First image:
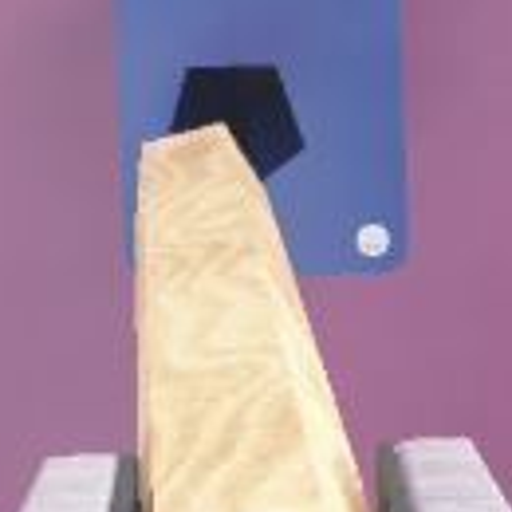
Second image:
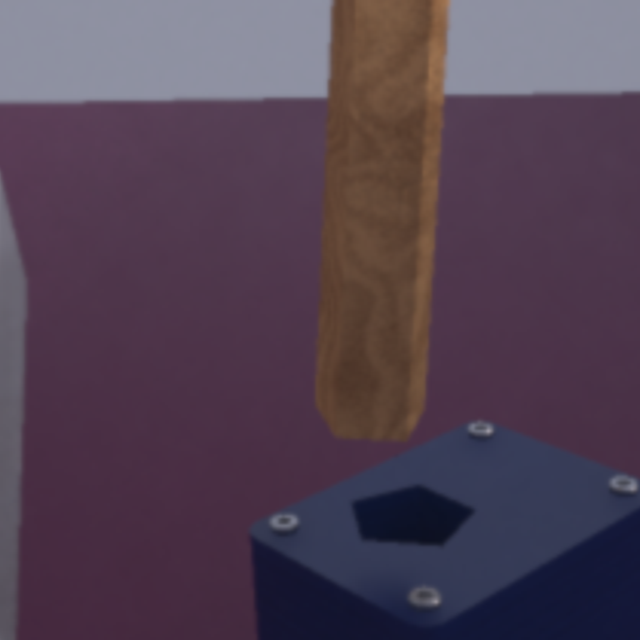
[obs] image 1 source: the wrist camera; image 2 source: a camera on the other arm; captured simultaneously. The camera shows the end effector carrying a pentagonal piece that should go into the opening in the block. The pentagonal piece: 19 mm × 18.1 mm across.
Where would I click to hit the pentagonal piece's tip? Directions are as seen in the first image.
(195, 188)
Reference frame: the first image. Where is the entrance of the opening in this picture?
(233, 126)
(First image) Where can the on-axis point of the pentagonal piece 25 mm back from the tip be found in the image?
(204, 245)
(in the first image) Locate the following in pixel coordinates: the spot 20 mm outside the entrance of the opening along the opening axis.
(226, 163)
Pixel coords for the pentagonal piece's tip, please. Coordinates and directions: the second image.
(369, 415)
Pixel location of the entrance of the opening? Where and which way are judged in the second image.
(409, 515)
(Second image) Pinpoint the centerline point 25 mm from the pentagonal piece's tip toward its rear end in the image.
(376, 281)
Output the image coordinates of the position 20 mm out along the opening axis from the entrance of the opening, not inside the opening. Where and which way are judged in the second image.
(404, 407)
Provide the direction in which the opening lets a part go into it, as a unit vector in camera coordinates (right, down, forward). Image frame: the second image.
[0.06, 0.98, 0.16]
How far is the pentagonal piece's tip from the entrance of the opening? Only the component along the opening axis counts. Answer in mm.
18.4 mm
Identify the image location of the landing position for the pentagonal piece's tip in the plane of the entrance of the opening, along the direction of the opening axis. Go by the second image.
(374, 514)
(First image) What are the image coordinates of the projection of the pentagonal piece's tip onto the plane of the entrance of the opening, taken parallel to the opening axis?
(204, 152)
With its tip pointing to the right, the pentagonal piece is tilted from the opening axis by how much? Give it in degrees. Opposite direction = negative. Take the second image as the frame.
-5
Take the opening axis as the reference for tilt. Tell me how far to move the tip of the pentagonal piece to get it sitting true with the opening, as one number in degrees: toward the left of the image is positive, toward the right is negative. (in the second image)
-5°
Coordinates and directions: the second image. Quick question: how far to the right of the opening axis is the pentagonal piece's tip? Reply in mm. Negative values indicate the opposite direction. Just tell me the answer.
-6.0
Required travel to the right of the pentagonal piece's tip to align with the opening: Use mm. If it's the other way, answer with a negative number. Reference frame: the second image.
6.0
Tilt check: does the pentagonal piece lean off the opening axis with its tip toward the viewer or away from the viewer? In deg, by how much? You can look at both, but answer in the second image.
4° away
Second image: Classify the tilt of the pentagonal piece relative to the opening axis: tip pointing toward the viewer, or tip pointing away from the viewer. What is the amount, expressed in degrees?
4° away
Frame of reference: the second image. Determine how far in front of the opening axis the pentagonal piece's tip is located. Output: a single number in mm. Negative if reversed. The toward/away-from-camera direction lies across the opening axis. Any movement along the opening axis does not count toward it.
-0.7
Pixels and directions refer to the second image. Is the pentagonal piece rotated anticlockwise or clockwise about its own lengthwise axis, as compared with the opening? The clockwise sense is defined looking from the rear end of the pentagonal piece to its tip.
anticlockwise
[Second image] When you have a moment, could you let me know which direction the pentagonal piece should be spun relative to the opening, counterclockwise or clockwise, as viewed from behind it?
Clockwise
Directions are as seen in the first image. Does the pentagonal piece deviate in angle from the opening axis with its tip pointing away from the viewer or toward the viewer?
away
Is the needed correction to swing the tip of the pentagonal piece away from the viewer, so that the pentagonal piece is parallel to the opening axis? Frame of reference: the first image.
no
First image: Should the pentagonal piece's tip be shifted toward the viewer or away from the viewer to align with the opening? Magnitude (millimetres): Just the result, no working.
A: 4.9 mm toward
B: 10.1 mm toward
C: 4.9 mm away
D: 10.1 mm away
A
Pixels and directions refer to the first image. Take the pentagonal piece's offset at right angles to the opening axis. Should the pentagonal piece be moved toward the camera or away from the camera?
toward the camera
